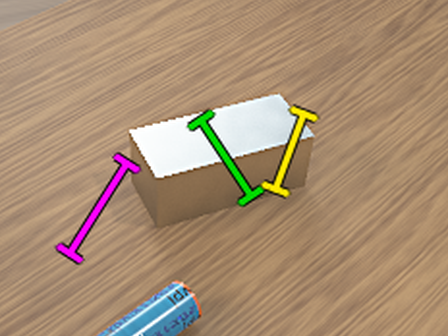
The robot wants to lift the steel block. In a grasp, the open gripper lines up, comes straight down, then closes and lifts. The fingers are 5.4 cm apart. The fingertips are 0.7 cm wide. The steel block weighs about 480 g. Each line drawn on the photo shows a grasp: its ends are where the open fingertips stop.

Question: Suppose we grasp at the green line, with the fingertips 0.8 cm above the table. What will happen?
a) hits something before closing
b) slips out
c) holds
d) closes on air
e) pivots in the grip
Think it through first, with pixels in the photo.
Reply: Open fingertips: [200, 120] and [251, 195]
Way in: clear.
The fingers overlap it by 2.1 cm from their tips.
Width at the pads: 3.0 cm
Once gripped, the pads press on it head-on.
Weight: about 480 g
Center of mass: [220, 159], 0.6 cm horizontally from the middle of where it's gripped
The pads can hold that.
Answer: c
